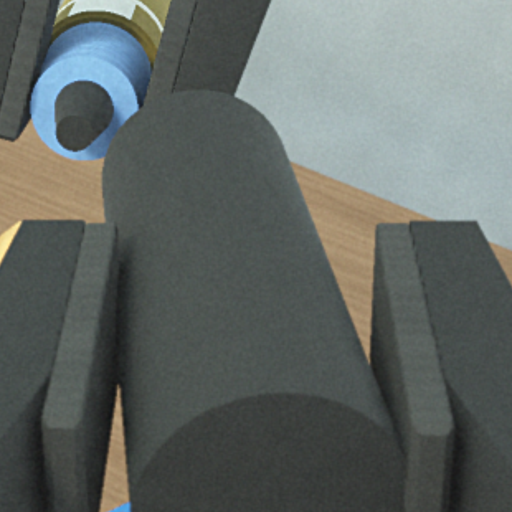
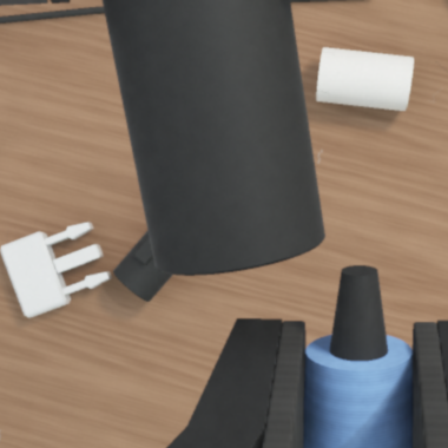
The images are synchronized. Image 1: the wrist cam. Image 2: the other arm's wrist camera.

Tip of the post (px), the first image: (74, 133)
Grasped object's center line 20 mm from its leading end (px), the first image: (218, 277)
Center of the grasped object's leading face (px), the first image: (194, 176)
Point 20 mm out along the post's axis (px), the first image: (45, 206)

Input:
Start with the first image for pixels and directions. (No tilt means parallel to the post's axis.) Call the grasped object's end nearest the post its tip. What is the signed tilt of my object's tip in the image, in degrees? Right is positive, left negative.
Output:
-8°

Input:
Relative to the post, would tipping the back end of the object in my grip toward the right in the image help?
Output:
No

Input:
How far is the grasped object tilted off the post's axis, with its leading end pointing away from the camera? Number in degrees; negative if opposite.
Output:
-3

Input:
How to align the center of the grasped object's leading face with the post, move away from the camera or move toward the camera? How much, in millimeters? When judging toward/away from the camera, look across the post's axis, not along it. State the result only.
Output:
0.7 mm toward

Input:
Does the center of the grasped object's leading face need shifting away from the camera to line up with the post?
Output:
No
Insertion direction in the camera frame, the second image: [0.03, 0.93, 0.35]

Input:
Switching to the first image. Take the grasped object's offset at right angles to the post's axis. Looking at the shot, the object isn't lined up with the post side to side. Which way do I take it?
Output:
Left
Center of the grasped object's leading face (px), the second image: (240, 251)
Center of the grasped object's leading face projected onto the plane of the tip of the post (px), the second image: (240, 268)
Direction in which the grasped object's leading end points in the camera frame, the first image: [-0.01, -0.43, 0.90]
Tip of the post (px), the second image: (359, 270)
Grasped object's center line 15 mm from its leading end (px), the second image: (213, 95)
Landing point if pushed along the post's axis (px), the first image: (195, 170)
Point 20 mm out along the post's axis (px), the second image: (361, 55)
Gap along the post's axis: 1.7 mm

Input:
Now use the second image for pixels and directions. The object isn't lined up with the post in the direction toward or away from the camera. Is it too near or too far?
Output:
Too far

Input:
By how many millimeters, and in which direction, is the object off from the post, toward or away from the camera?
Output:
1.2 mm away from the camera

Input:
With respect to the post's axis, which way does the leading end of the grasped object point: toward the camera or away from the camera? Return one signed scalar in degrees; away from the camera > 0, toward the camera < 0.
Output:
-3
